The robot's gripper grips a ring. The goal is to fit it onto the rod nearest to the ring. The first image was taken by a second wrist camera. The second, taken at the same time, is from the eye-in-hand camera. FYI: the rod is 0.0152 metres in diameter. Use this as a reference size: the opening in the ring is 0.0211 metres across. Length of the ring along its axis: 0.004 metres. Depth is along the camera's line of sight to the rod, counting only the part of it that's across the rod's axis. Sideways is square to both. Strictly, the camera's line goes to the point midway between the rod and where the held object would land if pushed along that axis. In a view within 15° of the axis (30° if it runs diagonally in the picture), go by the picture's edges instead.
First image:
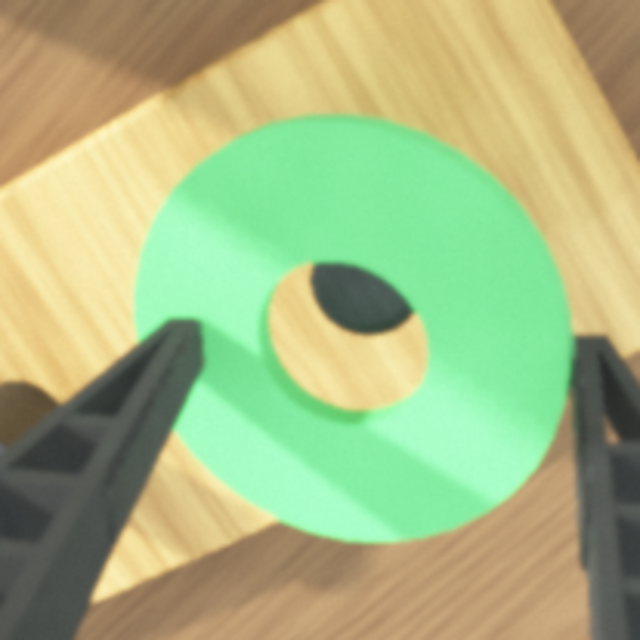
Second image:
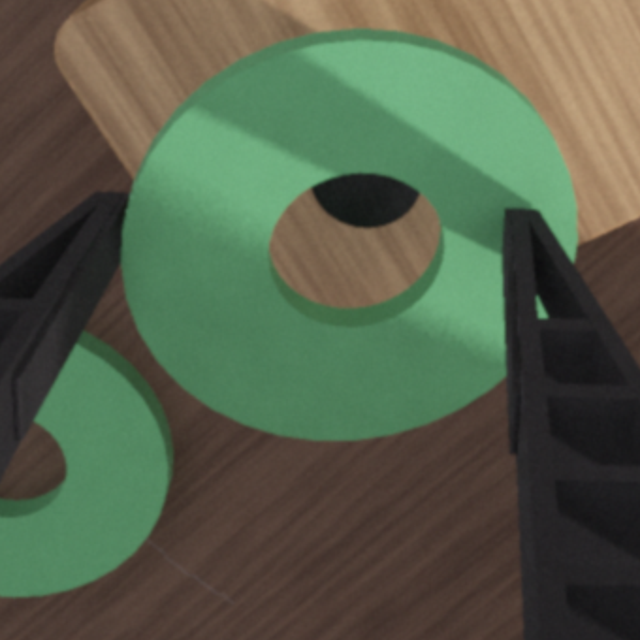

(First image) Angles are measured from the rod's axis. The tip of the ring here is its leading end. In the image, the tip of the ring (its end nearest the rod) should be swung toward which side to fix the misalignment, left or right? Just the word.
left
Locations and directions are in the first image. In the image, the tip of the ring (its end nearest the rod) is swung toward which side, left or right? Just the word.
right
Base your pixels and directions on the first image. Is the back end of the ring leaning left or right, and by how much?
Left, 9°
